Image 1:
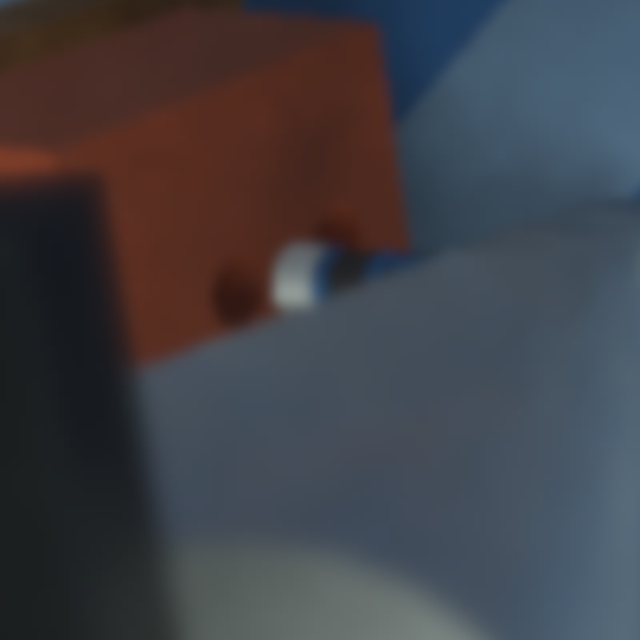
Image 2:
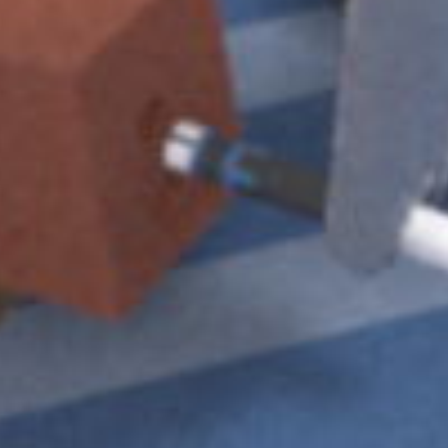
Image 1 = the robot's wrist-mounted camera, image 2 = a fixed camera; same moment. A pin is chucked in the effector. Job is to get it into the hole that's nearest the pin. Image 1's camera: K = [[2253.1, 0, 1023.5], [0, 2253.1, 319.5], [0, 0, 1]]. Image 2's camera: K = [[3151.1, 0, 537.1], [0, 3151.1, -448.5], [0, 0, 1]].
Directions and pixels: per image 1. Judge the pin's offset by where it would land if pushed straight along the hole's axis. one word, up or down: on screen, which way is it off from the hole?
up
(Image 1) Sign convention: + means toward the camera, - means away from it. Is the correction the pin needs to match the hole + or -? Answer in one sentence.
The correction is +.
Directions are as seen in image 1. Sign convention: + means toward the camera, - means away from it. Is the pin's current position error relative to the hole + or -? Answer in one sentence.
The error is -.
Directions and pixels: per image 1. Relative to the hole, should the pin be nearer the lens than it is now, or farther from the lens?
Nearer
